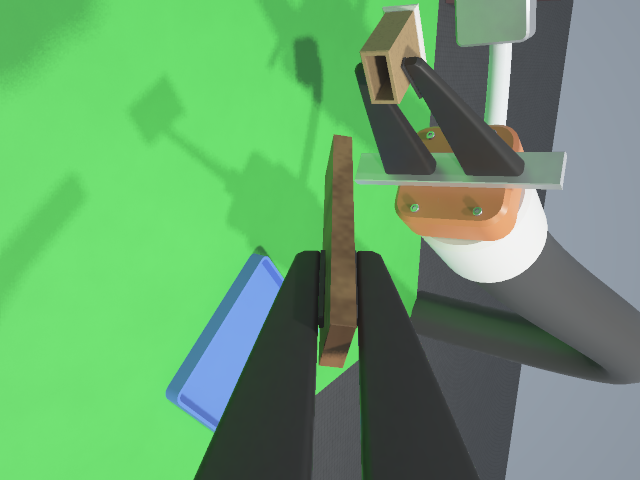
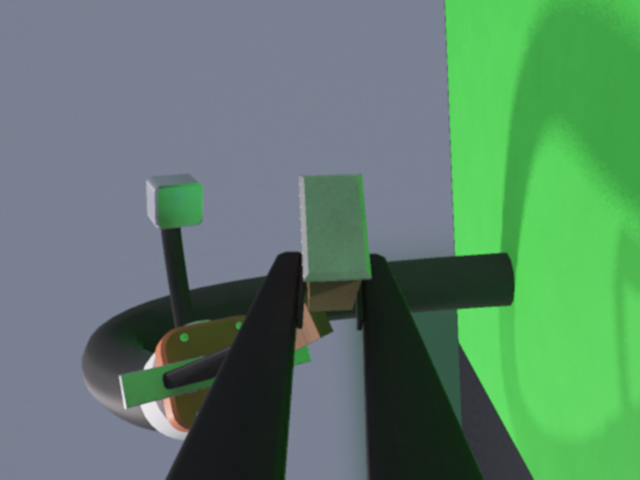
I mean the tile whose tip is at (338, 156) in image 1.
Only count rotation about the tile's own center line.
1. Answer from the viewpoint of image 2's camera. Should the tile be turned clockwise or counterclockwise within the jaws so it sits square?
Clockwise

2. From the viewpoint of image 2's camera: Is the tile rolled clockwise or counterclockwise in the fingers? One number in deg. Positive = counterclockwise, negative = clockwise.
10
